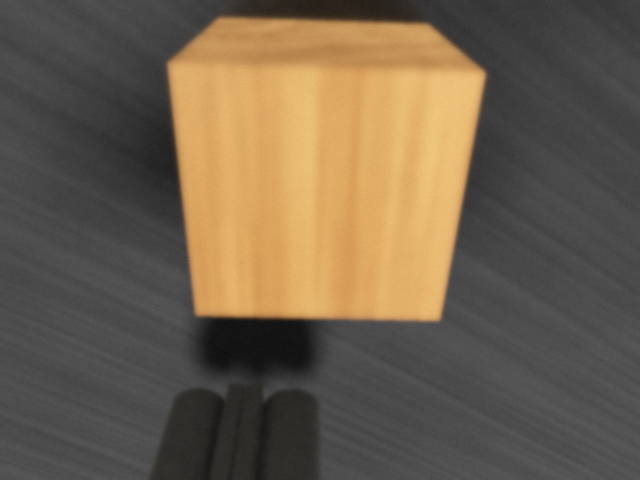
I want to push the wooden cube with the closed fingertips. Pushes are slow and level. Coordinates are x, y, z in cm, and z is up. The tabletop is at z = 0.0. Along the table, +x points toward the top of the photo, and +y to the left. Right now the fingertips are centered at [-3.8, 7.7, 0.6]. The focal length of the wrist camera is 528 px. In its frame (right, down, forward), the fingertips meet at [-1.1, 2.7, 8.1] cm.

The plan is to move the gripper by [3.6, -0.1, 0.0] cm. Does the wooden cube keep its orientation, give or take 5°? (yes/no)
no

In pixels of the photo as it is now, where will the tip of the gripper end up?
[234, 200]

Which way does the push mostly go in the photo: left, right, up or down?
up

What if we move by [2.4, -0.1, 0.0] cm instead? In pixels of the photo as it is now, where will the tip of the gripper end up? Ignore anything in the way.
[245, 286]
